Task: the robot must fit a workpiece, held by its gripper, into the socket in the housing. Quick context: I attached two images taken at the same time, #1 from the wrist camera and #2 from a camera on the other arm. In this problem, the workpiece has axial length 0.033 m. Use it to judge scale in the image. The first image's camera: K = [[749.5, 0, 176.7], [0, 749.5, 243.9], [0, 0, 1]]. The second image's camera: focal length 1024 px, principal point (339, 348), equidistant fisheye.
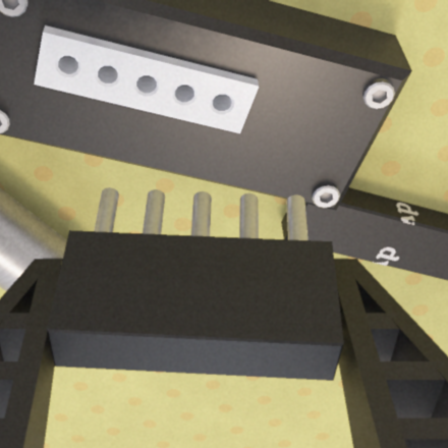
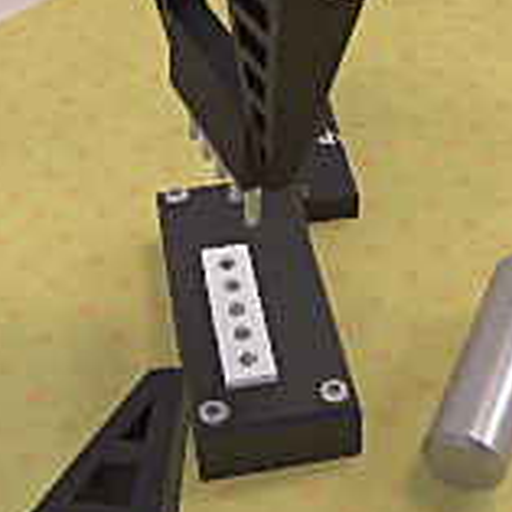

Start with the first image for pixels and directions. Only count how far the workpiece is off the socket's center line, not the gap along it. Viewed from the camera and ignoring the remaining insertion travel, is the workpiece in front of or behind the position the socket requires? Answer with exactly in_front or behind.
behind
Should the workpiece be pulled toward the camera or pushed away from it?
pulled
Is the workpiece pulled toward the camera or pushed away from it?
pushed
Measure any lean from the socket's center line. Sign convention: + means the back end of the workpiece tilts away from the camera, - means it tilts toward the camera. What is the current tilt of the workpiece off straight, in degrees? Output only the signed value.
+4
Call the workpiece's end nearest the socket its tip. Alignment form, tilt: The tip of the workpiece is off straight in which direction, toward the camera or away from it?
The tip is off straight by 4° toward the camera.
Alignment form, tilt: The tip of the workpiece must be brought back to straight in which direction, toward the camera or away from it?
The tip must be brought back 4° away from the camera.
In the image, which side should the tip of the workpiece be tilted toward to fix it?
Left
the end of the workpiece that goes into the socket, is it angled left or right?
right
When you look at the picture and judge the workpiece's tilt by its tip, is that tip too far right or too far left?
The tip is too far right.
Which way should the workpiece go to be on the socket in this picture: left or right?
left
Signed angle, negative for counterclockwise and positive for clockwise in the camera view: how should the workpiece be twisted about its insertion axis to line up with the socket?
16°
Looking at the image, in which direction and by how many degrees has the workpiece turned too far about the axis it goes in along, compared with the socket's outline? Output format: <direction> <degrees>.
counterclockwise 16
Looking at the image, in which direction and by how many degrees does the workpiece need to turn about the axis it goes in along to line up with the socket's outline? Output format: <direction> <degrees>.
clockwise 16
